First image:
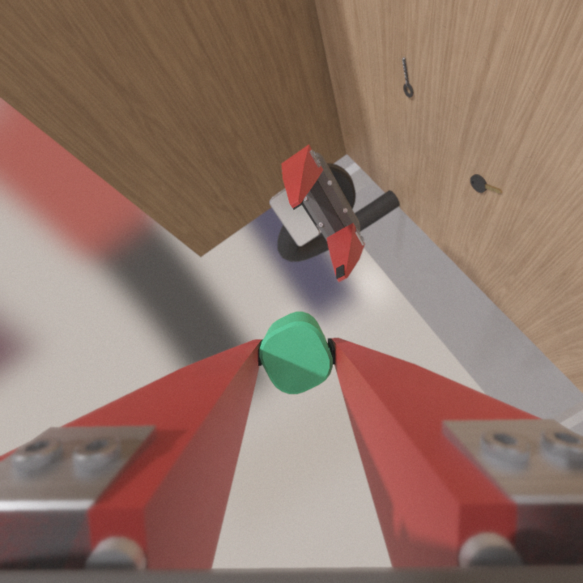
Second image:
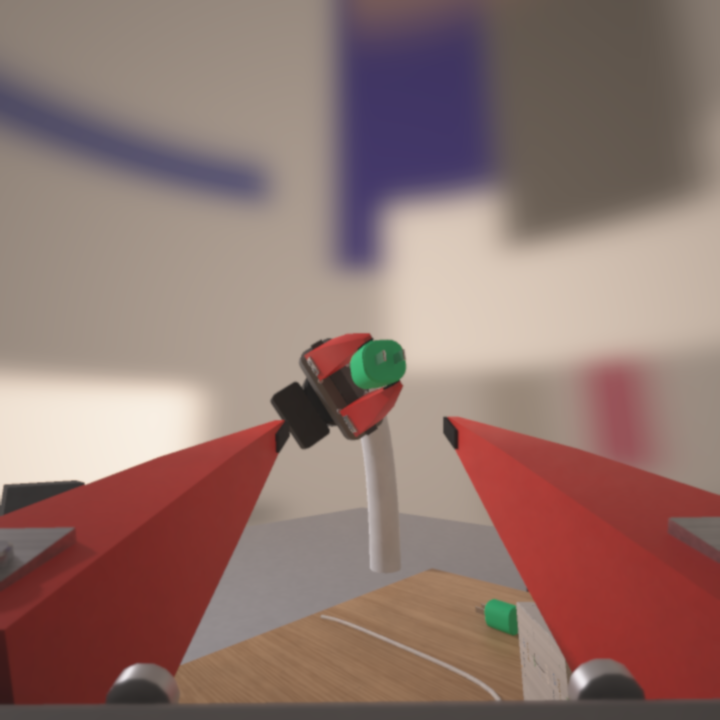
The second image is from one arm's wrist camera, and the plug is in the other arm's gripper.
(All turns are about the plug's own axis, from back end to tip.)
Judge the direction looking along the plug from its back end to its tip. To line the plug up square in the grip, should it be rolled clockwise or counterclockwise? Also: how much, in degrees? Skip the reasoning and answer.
26° clockwise

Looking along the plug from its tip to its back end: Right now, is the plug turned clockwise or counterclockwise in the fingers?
Clockwise

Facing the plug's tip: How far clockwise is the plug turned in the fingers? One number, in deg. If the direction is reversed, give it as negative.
26

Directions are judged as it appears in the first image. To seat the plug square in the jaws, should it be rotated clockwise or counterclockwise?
Clockwise
